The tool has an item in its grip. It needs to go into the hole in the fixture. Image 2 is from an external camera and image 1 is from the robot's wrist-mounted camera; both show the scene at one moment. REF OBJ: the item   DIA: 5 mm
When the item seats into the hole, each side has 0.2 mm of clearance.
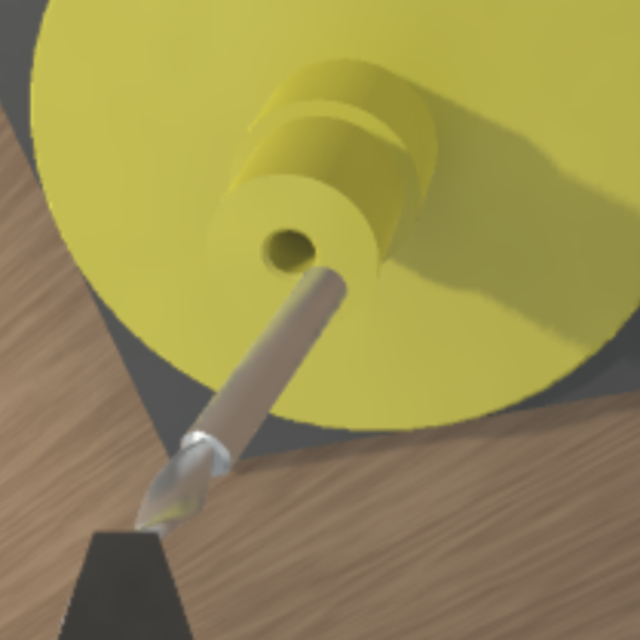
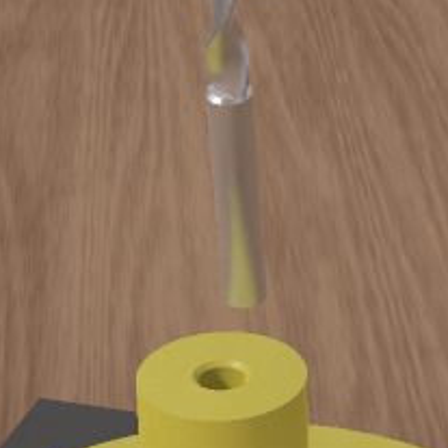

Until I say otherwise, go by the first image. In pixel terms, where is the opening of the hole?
[290, 254]
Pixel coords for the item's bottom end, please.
[326, 284]
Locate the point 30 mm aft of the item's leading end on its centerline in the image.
[200, 462]
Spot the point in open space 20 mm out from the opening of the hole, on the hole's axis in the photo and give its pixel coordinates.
[244, 346]
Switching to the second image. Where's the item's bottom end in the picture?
[245, 297]
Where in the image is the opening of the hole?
[221, 374]
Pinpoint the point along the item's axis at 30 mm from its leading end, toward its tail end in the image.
[228, 82]
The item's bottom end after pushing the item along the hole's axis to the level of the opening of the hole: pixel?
[247, 352]
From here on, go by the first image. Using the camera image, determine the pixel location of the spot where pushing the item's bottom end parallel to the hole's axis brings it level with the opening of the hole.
[340, 252]
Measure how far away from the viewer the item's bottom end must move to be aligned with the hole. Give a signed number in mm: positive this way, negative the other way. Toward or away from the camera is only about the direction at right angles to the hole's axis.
2.9
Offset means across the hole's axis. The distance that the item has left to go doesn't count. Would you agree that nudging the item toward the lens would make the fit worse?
Yes
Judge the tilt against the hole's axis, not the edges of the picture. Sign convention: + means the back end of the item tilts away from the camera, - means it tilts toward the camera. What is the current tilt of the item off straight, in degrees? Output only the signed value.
+9
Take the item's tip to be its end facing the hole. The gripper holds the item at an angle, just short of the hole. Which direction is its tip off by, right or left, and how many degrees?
Right, 7 degrees
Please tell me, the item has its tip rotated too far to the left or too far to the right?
Too far to the right.
